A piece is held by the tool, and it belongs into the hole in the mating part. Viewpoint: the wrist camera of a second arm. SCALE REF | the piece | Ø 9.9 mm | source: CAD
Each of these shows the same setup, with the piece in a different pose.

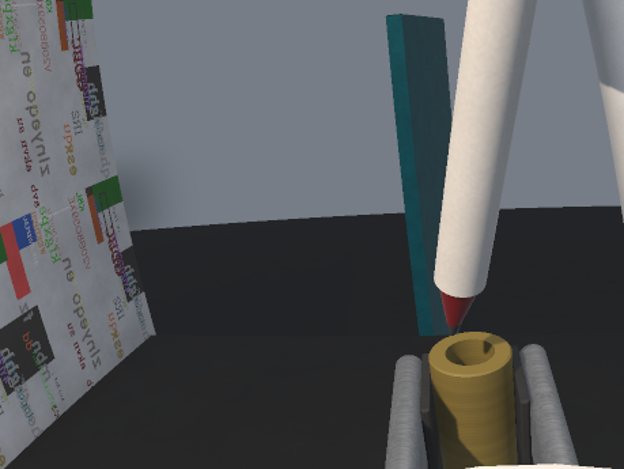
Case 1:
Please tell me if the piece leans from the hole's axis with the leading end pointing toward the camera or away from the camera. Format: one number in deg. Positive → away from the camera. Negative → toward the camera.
16
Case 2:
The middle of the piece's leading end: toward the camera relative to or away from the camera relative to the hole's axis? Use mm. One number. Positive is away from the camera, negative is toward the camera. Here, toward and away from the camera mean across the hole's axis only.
-4.2
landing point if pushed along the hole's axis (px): (455, 363)

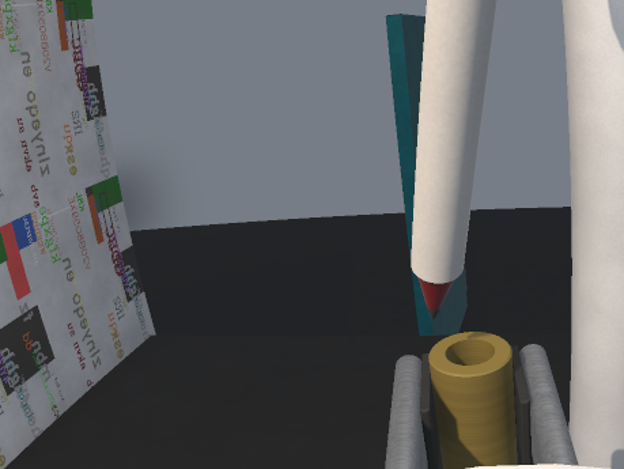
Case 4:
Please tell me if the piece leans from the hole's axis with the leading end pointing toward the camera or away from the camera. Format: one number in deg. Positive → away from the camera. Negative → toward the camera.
20
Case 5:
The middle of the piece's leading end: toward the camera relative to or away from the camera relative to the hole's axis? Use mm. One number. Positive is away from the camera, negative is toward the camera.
-2.3
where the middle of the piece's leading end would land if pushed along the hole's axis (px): (438, 361)

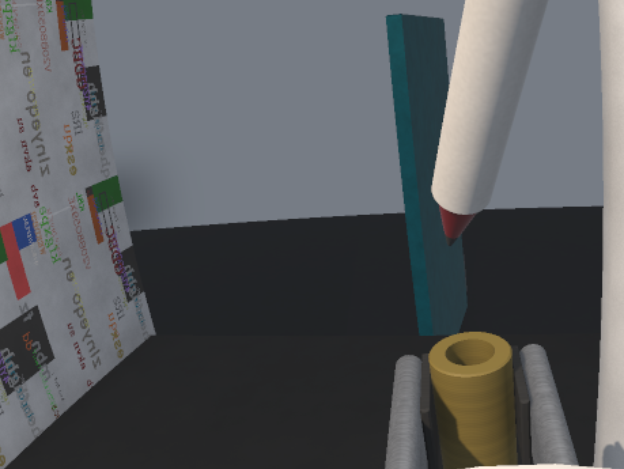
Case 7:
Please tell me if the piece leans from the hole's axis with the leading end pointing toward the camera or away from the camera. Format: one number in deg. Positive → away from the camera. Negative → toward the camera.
32
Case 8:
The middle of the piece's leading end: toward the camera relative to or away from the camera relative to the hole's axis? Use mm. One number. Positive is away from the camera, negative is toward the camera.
-10.2
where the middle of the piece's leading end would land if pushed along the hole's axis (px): (462, 379)

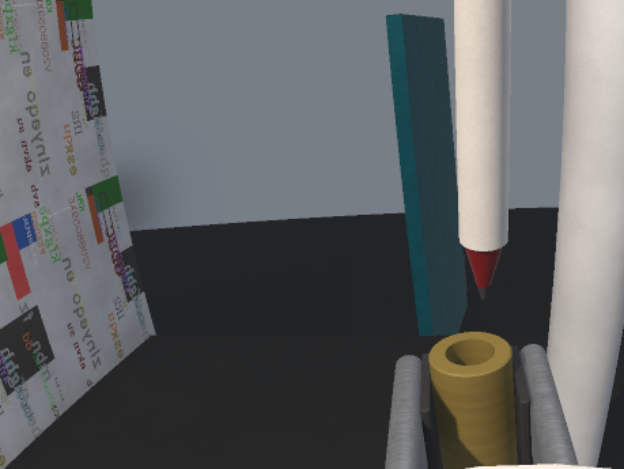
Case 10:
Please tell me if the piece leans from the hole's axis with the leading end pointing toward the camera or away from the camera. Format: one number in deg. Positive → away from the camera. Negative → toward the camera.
8
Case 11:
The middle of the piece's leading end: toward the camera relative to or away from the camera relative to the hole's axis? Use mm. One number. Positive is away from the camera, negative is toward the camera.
5.3
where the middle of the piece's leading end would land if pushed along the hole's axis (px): (486, 338)

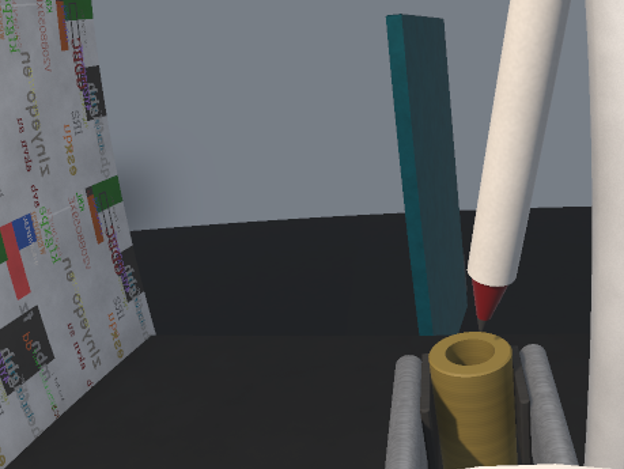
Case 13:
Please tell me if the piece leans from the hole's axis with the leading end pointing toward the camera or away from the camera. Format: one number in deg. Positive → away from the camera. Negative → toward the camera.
9
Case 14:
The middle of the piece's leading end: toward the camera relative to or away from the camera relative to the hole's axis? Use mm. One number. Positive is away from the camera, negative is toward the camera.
0.8
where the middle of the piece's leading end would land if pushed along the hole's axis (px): (482, 349)

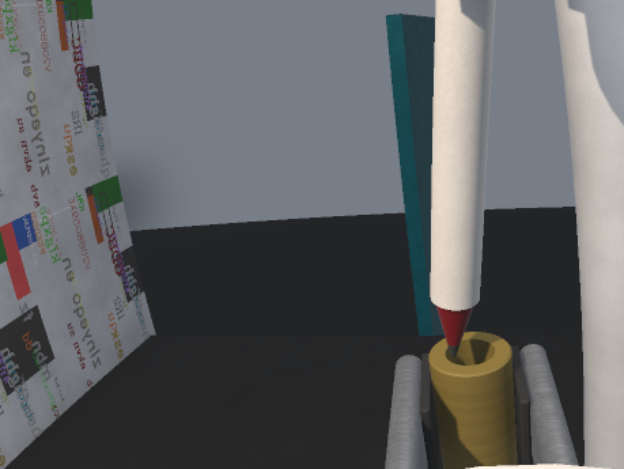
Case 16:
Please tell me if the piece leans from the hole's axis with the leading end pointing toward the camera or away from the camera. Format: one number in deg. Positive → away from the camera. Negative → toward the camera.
5
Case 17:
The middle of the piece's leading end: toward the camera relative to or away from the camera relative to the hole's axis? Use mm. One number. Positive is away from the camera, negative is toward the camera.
-1.3
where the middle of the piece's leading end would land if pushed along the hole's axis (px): (453, 356)

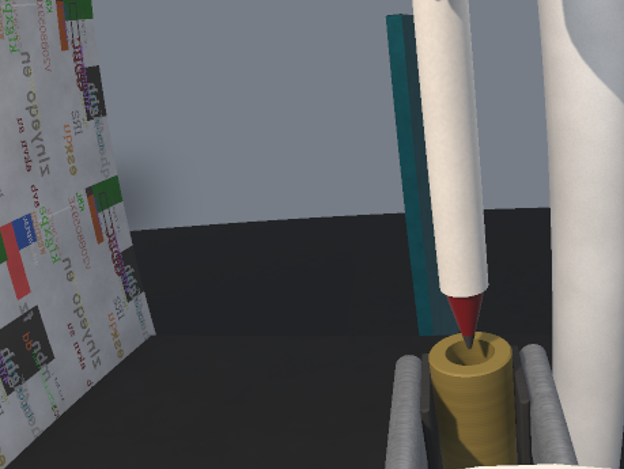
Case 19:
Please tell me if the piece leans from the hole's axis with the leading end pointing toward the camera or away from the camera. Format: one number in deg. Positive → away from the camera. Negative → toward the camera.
0
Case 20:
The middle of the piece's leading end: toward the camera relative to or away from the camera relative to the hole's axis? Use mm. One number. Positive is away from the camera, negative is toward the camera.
0.0
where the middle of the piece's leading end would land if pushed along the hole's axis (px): (470, 351)

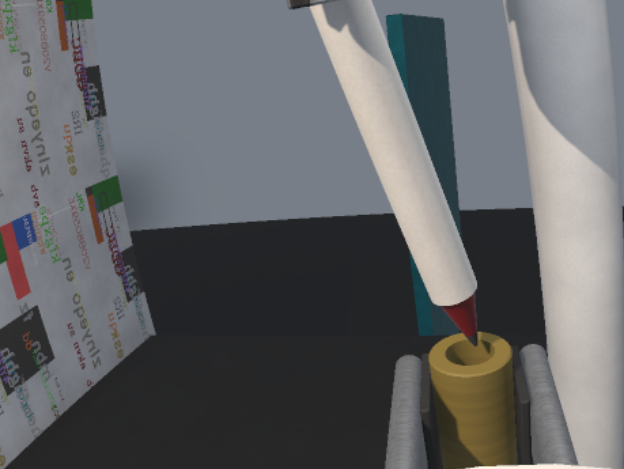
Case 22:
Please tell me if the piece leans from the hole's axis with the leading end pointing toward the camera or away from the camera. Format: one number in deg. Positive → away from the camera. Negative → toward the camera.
7
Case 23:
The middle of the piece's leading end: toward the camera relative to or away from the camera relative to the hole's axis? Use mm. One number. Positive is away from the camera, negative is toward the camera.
-0.1
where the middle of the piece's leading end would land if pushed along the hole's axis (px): (476, 351)
